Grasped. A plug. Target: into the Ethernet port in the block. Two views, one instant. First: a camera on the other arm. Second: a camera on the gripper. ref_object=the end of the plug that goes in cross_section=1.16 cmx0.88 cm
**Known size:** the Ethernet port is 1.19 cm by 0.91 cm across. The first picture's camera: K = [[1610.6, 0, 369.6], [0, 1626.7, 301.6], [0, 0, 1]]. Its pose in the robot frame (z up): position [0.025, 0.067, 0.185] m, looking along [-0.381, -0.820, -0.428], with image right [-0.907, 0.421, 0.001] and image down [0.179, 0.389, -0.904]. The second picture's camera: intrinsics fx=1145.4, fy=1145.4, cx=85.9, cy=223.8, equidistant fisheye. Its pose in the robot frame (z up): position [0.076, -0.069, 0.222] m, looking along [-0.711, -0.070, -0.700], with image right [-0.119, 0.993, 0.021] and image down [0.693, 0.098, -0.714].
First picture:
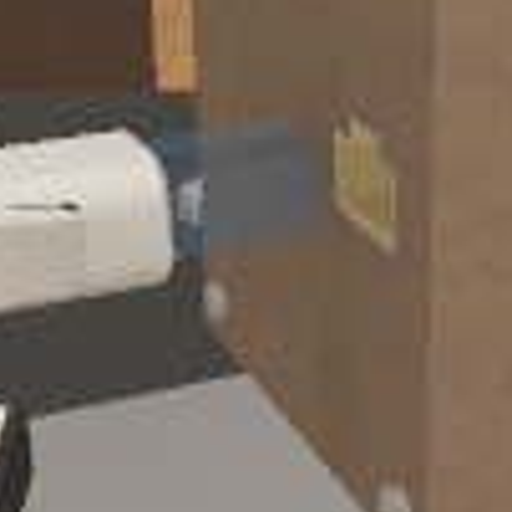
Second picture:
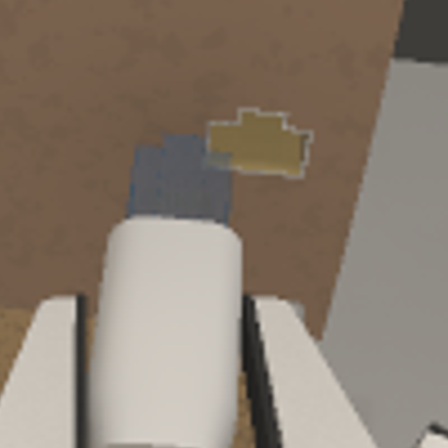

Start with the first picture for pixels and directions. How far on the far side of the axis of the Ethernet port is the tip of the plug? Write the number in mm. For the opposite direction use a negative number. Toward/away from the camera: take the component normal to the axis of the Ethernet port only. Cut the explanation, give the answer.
9

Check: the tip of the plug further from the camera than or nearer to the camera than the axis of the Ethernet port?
further
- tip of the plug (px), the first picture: (297, 180)
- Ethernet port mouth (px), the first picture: (363, 189)
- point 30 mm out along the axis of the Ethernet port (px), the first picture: (42, 244)
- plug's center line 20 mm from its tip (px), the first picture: (96, 213)
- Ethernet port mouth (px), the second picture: (257, 149)
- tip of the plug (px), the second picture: (182, 167)
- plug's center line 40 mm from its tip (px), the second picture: (158, 434)
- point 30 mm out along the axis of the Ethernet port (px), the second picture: (253, 334)
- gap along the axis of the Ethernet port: 3 mm
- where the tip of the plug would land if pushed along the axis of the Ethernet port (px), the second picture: (184, 152)
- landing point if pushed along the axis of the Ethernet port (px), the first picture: (324, 175)

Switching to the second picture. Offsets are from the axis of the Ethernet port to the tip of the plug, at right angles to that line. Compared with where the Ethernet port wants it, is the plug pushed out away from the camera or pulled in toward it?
Pushed out

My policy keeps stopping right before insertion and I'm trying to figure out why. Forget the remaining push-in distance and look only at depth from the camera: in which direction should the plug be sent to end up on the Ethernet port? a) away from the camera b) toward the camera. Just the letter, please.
b
